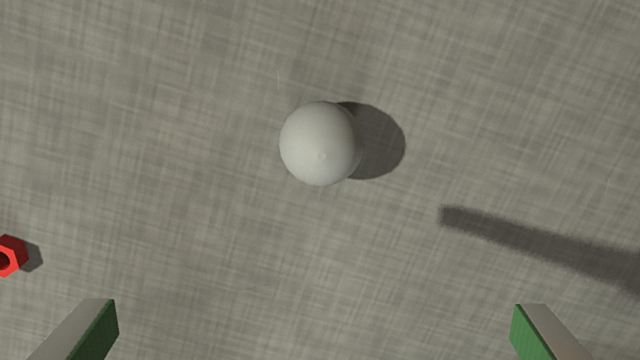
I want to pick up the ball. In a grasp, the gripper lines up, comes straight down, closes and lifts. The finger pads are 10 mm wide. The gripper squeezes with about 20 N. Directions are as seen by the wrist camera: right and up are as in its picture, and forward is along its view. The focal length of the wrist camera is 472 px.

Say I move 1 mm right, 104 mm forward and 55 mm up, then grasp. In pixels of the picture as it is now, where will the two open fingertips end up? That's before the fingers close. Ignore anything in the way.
(216, 132) and (424, 135)

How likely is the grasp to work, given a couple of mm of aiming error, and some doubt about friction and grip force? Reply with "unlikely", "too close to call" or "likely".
likely

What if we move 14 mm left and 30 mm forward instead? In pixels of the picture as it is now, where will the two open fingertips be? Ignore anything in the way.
(114, 288) and (428, 292)

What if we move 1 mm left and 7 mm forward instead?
(124, 308) and (495, 312)

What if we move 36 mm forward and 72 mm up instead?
(165, 61) and (466, 66)

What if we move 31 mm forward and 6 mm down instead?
(160, 305) and (470, 309)
